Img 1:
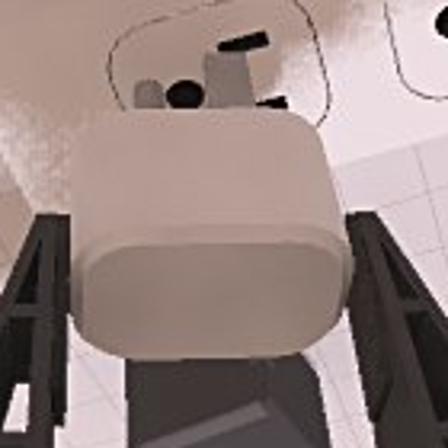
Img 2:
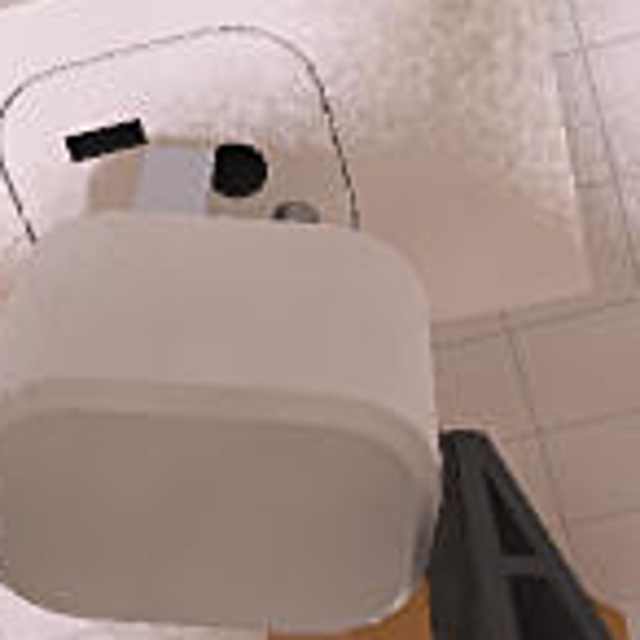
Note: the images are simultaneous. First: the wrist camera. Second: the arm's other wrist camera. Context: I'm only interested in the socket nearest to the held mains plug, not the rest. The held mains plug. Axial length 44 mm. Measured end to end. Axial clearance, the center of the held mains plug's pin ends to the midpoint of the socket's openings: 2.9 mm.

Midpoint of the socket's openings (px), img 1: (221, 85)
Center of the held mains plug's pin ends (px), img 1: (186, 89)
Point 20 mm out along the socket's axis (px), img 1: (235, 169)
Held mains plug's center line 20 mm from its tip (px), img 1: (197, 176)
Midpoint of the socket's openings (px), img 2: (176, 184)
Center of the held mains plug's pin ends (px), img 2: (233, 215)
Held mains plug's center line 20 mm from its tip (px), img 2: (219, 336)
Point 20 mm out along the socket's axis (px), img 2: (155, 299)
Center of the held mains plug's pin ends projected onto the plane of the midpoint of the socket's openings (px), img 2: (235, 200)
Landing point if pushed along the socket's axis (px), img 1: (185, 78)
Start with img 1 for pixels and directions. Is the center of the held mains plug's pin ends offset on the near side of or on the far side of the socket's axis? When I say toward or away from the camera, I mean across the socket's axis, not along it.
Near side
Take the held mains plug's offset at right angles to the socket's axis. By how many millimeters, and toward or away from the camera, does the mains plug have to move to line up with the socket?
2 mm away from the camera.
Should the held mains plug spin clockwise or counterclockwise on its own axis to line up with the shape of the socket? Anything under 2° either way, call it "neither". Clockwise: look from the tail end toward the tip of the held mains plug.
Counterclockwise
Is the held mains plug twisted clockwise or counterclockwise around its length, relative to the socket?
Clockwise
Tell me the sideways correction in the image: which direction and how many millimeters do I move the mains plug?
Right, 5 mm
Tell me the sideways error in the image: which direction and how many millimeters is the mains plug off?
Left, 5 mm
